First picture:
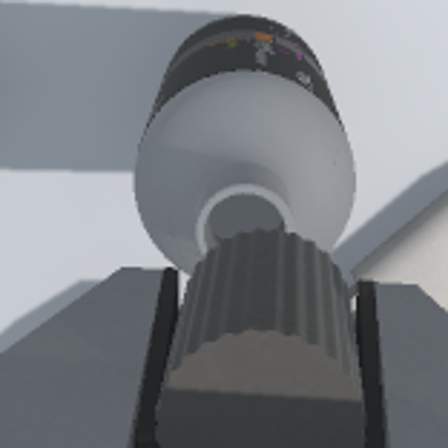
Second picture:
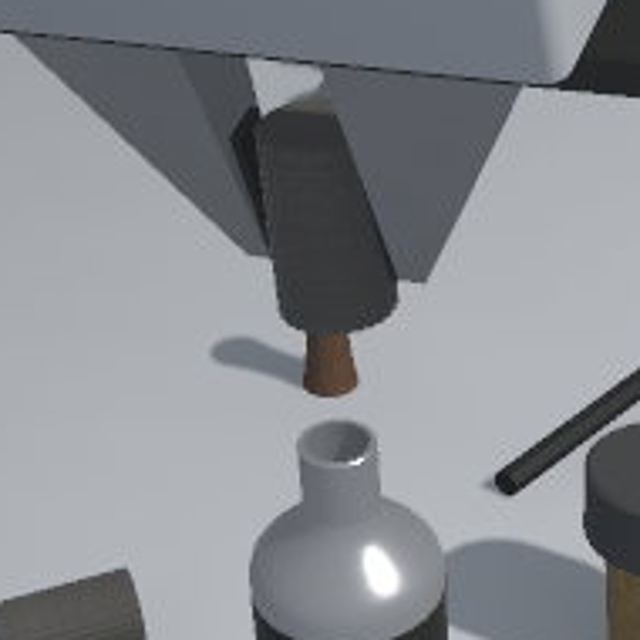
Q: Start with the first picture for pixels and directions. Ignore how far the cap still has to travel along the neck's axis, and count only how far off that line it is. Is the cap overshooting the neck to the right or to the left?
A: right
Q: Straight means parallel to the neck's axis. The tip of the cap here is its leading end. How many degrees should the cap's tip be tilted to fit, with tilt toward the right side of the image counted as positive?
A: -2°
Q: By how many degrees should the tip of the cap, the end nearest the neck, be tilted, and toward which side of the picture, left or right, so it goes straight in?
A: 2° to the left
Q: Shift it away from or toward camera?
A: Toward
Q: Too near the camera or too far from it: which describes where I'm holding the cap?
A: Too far from it.
